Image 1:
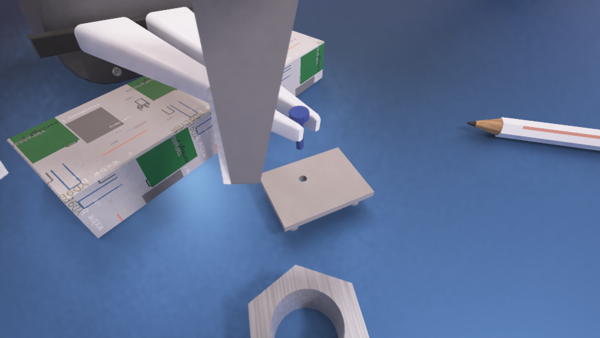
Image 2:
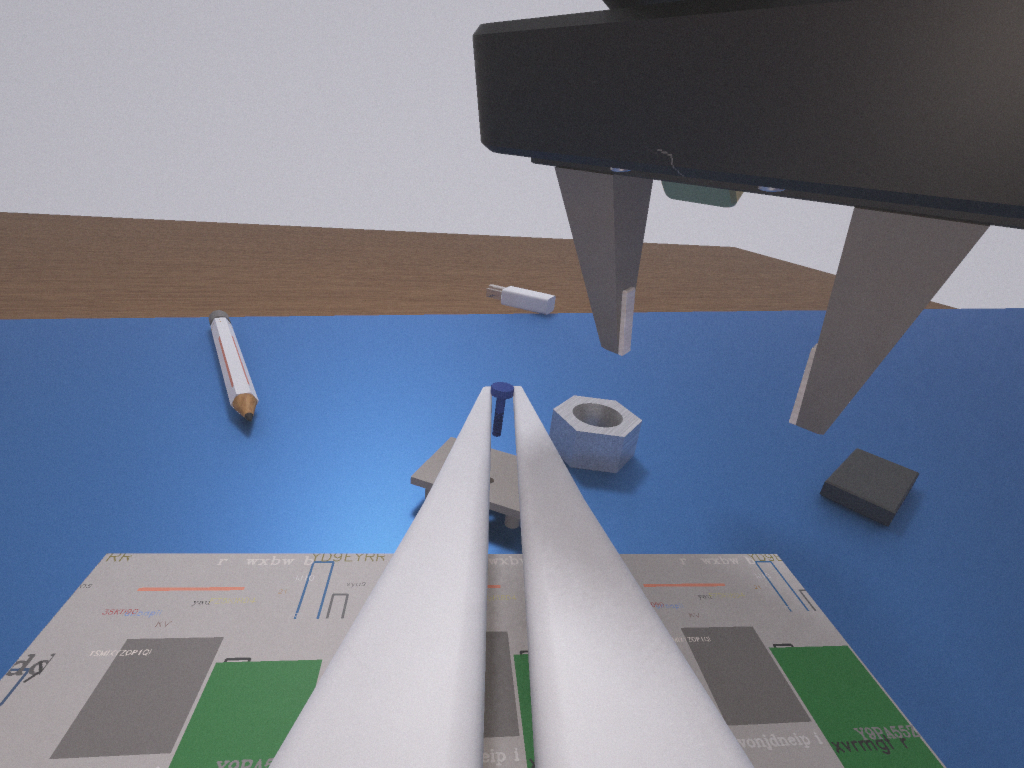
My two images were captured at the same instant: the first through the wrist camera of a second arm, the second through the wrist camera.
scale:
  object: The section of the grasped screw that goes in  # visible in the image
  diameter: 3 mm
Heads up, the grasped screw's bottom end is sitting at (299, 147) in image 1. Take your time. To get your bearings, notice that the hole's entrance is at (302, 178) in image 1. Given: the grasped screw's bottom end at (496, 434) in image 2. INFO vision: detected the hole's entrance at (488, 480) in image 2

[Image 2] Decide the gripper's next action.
Move the grasped screw 0.9 mm left and 0.9 mm to the far side. Then slide it straight in.

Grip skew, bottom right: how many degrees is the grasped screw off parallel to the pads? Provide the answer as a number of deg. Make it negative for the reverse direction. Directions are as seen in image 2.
-8

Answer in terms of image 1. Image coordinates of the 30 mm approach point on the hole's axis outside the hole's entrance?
(303, 124)

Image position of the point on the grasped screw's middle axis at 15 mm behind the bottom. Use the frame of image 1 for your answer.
(299, 116)

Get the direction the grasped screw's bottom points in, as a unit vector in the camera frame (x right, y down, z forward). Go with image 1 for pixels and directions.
[0.02, 0.67, 0.74]

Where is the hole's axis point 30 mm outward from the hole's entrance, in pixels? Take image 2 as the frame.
(496, 401)

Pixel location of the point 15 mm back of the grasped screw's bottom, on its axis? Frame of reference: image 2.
(501, 393)

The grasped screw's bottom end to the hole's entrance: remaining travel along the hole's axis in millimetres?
18.6 mm

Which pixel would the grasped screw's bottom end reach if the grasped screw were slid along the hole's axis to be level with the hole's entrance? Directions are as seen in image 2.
(491, 482)

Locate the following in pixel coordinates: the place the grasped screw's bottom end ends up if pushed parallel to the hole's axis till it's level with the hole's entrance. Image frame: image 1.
(299, 178)
